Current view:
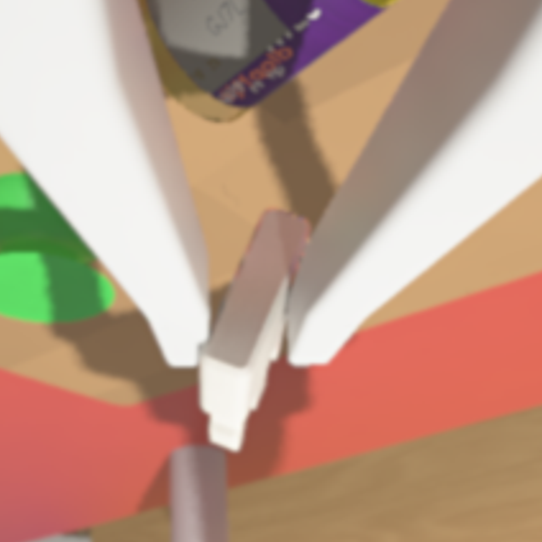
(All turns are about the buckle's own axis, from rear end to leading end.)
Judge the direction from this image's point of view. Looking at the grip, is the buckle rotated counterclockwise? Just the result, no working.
No

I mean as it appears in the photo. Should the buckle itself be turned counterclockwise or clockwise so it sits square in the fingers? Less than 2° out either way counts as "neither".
Counterclockwise
